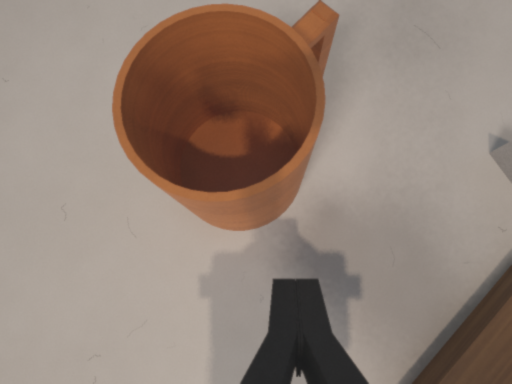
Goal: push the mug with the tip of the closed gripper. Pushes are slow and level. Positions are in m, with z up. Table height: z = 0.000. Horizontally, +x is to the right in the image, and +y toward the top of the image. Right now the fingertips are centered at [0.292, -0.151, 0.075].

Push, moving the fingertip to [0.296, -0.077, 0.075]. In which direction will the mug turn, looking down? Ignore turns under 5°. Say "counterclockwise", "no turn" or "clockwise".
counterclockwise

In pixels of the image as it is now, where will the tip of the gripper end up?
[301, 129]

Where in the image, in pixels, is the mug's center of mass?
[240, 138]

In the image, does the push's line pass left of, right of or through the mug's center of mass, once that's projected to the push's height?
Right of it

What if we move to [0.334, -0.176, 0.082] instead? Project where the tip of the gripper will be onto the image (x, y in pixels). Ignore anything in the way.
[409, 367]

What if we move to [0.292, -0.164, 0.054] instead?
[292, 322]

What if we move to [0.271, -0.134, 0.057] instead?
[247, 257]

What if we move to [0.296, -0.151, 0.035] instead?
[297, 290]

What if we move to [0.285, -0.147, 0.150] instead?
[286, 303]

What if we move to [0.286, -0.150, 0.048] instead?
[280, 290]

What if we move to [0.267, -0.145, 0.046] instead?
[241, 279]
